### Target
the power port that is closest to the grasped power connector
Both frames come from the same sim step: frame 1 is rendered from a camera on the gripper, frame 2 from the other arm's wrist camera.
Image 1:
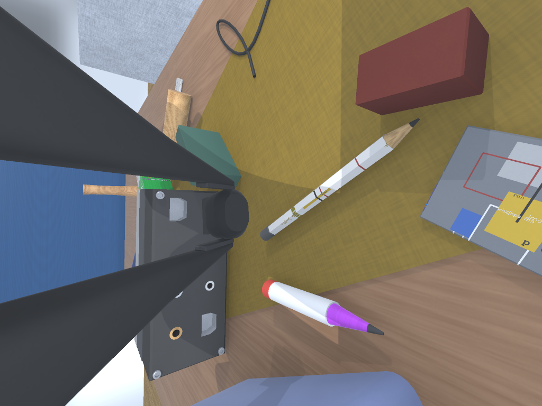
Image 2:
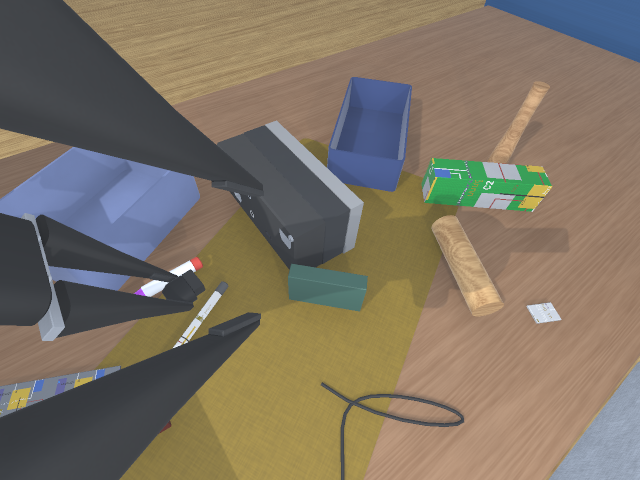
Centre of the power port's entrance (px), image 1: (178, 209)
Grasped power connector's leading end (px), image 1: (214, 216)
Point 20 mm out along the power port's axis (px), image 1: (185, 210)
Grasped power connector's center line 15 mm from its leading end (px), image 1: (224, 214)
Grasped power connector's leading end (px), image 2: (199, 280)
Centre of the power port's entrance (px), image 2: (285, 239)
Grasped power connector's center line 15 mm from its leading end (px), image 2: (183, 290)
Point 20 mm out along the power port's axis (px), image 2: (267, 248)
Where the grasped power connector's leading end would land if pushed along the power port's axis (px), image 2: (285, 236)
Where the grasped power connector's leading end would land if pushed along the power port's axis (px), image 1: (173, 209)
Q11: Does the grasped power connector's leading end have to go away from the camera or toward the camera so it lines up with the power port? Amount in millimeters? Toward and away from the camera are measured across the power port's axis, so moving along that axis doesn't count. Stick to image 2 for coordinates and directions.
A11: 4 mm away
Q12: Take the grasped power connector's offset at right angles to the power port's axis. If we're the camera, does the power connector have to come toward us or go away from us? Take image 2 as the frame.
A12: away from us
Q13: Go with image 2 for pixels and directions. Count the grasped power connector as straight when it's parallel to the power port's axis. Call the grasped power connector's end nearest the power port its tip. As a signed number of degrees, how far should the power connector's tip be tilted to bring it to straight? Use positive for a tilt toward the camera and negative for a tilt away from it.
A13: +5°
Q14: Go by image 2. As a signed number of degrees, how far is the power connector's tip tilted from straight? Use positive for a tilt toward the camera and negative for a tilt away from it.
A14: -5°
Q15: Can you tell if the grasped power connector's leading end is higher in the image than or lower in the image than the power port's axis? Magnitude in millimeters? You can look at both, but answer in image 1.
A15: 1 mm lower
